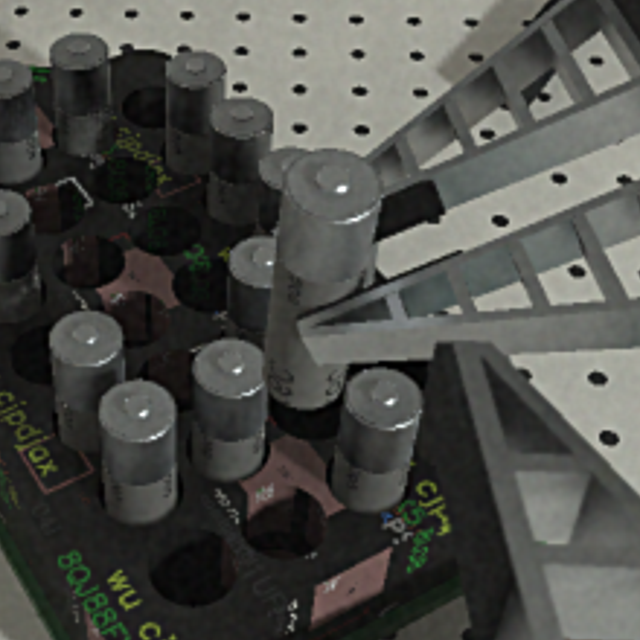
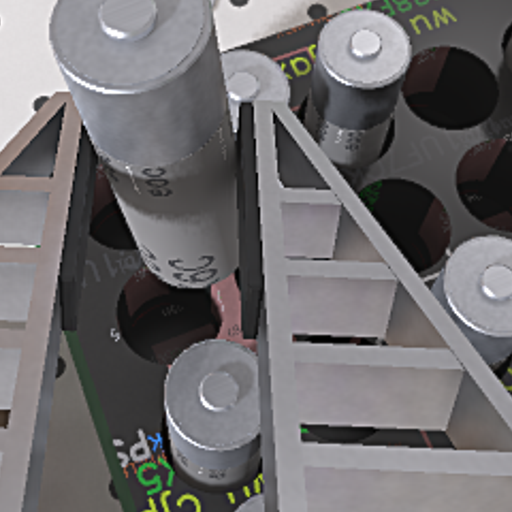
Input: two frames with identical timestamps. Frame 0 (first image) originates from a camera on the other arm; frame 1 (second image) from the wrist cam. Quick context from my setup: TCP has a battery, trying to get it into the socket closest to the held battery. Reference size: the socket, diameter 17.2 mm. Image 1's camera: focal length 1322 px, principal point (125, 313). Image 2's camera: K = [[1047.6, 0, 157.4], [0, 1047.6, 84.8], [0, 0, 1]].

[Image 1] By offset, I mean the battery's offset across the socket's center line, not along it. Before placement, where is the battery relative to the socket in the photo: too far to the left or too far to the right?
It's too far to the right.

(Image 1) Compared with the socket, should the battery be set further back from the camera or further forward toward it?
Further forward

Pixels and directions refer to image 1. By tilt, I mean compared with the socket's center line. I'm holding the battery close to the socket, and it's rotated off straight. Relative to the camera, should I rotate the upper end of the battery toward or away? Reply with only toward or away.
away

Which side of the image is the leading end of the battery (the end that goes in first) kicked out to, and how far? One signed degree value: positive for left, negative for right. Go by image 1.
2°

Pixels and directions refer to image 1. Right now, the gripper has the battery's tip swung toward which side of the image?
Left

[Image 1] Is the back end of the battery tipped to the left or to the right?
right
